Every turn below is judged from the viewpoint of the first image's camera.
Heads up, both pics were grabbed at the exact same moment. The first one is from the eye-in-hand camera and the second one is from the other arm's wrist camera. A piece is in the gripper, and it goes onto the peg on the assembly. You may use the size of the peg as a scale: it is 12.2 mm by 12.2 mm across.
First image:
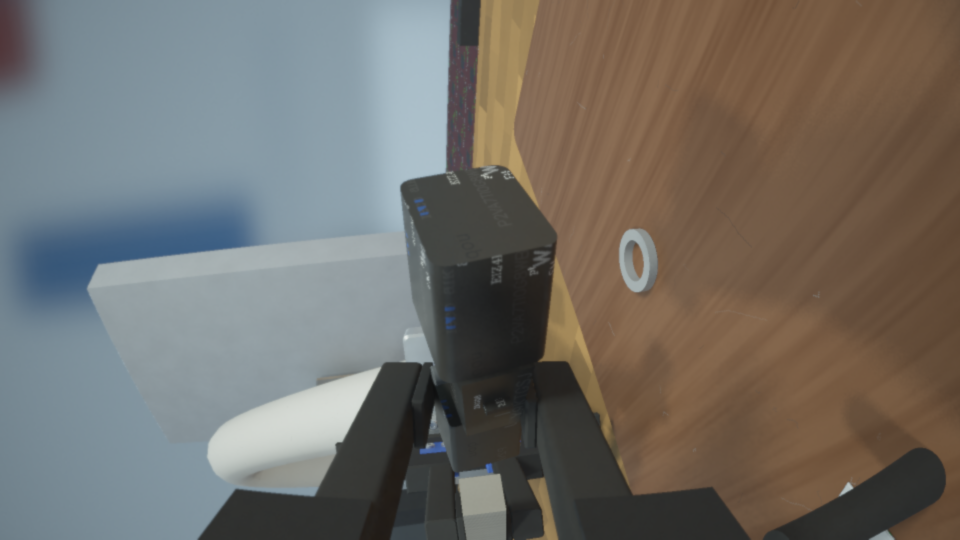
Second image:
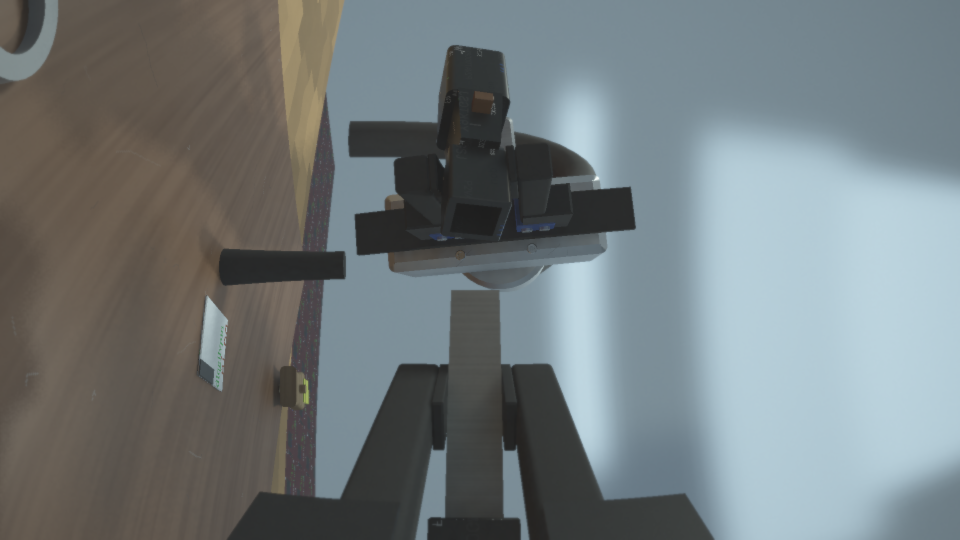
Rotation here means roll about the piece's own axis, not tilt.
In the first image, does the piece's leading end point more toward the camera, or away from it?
Away
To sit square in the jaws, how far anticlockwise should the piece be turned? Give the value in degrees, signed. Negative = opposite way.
-17.9
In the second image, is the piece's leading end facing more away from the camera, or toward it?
Toward
